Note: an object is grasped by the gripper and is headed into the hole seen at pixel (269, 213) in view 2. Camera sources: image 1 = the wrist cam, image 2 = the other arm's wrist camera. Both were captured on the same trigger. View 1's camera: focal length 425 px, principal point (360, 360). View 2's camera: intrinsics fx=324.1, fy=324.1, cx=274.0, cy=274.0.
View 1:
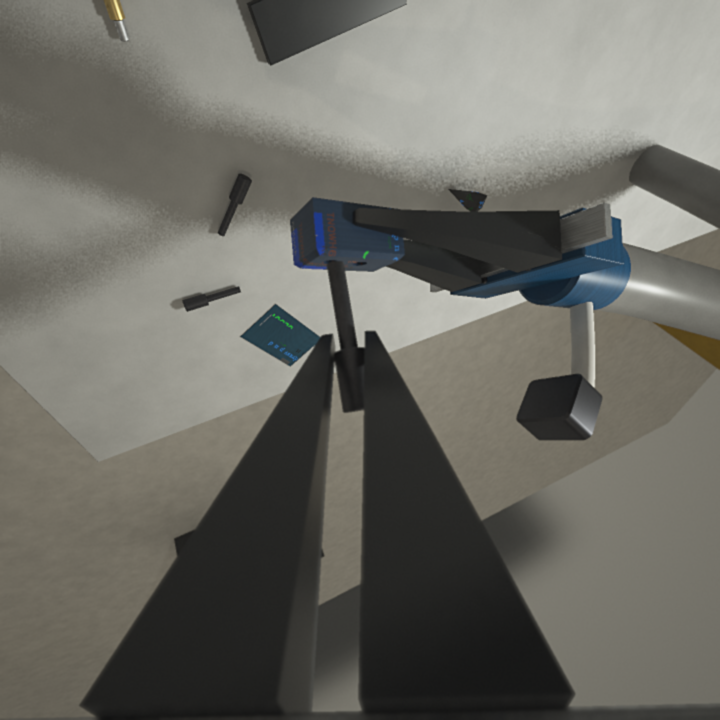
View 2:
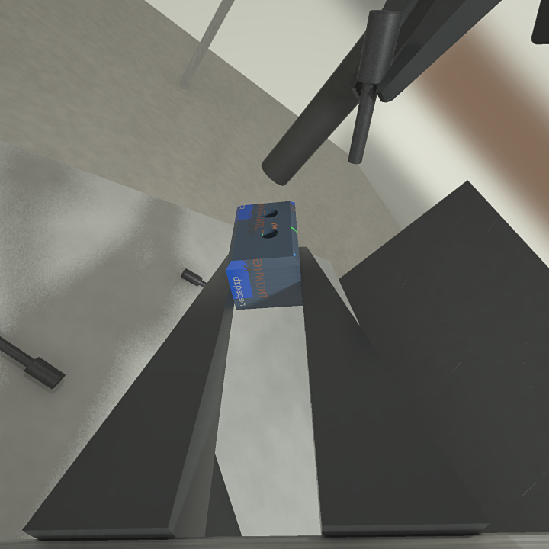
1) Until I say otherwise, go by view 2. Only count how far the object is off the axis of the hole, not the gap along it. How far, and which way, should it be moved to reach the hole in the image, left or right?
39 mm left

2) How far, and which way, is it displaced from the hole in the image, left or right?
39 mm right

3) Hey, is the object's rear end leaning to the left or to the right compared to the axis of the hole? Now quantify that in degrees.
Right, 8°

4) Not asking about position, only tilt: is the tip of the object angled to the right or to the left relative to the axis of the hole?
Left

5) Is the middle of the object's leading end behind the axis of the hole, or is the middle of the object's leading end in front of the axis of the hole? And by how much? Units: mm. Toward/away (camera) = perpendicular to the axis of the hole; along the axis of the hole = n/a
Behind, 21 mm

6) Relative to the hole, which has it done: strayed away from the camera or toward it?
away

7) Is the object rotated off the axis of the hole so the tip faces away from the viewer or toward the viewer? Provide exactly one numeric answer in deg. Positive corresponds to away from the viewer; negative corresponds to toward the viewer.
0
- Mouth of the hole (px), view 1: (330, 262)
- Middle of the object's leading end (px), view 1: (335, 264)
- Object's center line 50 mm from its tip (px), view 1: (357, 400)
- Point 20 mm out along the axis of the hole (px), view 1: (334, 304)
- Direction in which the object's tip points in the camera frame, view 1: [-0.17, -0.98, 0.14]
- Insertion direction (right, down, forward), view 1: [-0.09, -1.00, 0.02]
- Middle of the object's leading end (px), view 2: (354, 161)
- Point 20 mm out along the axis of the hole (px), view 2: (264, 170)
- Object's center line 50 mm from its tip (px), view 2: (383, 24)
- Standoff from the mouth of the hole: 12 mm
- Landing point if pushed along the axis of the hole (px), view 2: (353, 186)
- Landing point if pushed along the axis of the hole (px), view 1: (332, 230)
